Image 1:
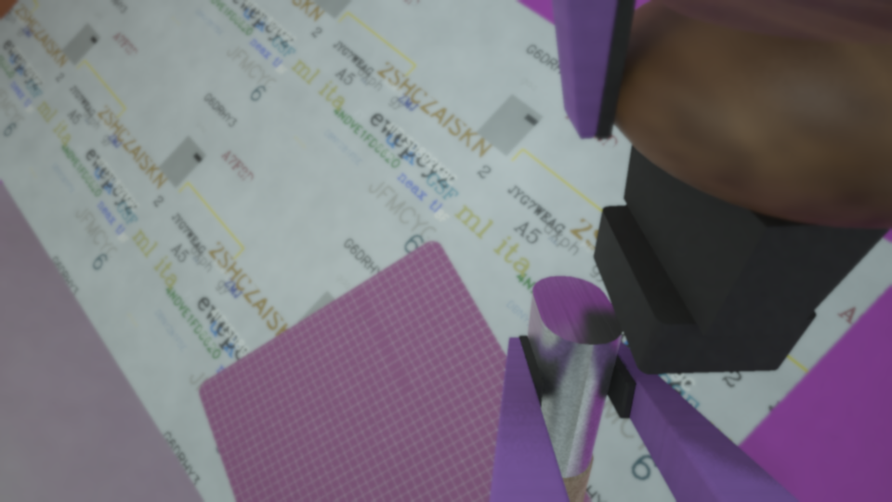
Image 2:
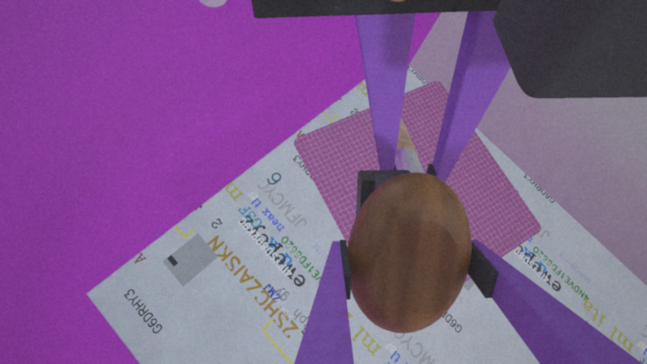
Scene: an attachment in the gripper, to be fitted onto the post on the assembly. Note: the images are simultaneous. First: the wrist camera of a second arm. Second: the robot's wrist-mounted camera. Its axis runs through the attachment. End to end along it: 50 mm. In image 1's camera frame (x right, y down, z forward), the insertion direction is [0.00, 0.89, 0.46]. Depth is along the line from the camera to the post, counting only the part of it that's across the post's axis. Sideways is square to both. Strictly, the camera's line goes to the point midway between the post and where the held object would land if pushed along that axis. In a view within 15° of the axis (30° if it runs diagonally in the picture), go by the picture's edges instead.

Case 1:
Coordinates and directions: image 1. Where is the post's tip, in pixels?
(574, 305)
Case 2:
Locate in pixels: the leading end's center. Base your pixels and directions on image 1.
(671, 303)
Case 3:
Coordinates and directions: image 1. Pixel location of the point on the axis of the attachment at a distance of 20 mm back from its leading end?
(705, 216)
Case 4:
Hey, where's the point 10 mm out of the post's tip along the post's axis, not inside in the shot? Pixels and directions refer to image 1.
(582, 263)
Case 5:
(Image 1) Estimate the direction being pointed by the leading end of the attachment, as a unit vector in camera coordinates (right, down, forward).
[0.08, 0.77, 0.63]
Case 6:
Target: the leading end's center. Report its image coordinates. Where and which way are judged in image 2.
(381, 203)
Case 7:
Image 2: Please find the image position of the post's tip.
(415, 208)
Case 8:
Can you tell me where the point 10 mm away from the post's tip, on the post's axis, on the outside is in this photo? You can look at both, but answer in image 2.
(420, 222)
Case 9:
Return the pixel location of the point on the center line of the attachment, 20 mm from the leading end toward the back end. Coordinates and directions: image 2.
(391, 225)
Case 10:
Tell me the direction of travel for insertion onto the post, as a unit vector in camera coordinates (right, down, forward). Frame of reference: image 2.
[0.06, -0.54, 0.84]
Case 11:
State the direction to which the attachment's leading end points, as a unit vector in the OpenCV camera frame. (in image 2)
[-0.01, -0.35, 0.94]
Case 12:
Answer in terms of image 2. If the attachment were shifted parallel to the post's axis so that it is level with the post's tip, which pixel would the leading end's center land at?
(380, 197)
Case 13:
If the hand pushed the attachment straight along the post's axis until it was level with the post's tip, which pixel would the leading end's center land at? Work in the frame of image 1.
(665, 322)
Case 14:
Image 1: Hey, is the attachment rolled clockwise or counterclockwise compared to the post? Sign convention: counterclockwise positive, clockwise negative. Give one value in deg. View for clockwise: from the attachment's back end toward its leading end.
-1
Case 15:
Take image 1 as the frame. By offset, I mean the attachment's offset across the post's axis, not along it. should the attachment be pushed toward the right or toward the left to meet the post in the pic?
toward the left
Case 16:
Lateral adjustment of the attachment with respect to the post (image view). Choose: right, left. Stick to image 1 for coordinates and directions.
Left
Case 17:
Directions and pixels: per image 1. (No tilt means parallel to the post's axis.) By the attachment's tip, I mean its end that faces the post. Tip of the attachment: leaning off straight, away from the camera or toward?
Away
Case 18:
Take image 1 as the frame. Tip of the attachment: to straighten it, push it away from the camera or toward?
Toward
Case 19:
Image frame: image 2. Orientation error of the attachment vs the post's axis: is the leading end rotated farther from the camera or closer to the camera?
Farther
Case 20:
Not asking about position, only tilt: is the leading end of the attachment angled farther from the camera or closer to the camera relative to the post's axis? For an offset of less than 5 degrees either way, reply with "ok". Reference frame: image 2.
Farther
